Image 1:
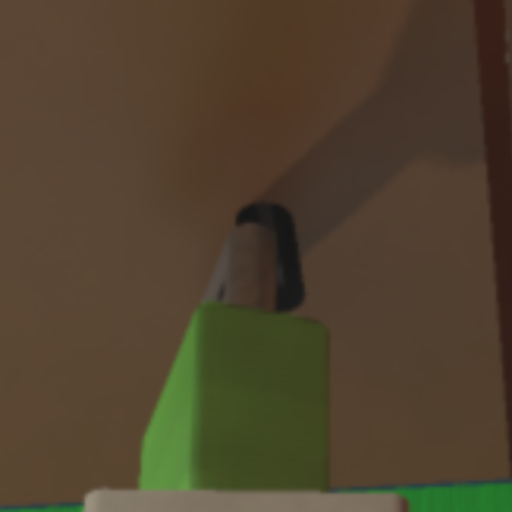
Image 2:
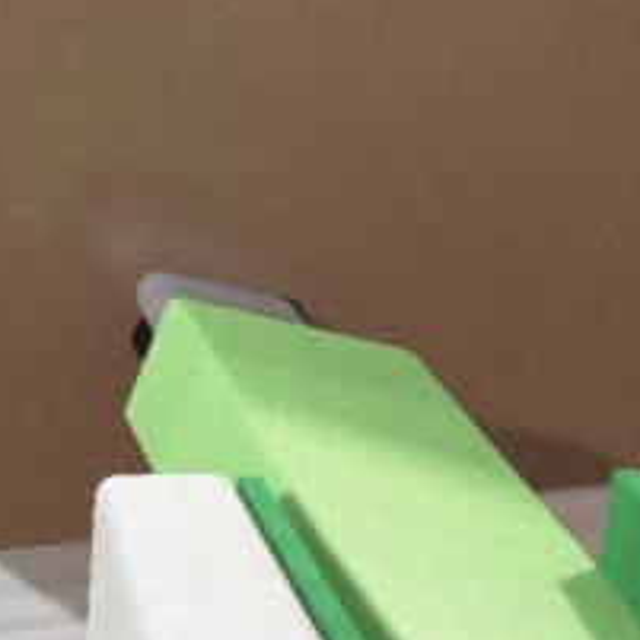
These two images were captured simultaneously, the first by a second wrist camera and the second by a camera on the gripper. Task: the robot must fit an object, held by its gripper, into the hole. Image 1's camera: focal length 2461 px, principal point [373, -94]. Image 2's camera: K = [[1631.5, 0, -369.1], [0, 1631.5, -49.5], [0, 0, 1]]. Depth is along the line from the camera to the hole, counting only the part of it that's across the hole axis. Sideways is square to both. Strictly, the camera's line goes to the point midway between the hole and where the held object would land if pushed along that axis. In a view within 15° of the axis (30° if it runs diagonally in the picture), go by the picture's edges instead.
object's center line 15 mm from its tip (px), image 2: [337, 486]
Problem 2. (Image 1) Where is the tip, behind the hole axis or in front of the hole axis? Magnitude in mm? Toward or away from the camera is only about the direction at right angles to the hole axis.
1 mm behind
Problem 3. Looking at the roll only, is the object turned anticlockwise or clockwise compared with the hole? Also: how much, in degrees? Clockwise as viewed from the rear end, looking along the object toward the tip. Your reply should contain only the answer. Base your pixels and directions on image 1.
22 degrees clockwise
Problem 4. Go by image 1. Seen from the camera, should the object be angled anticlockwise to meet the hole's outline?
Yes
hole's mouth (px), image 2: [219, 330]
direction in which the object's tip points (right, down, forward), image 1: [-0.02, -0.66, 0.76]
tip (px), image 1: [237, 271]
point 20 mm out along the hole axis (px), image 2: [394, 589]
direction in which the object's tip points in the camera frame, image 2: [0.00, -0.29, 0.96]
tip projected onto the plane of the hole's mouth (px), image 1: [237, 265]
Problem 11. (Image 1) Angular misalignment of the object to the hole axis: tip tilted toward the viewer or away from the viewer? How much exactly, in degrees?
0 degrees
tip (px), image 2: [214, 304]
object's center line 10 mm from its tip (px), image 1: [232, 428]
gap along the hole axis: 0 mm
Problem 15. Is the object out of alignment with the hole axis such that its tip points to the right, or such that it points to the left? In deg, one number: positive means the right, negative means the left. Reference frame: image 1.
-1
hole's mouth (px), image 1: [270, 258]
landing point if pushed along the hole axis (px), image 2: [211, 299]
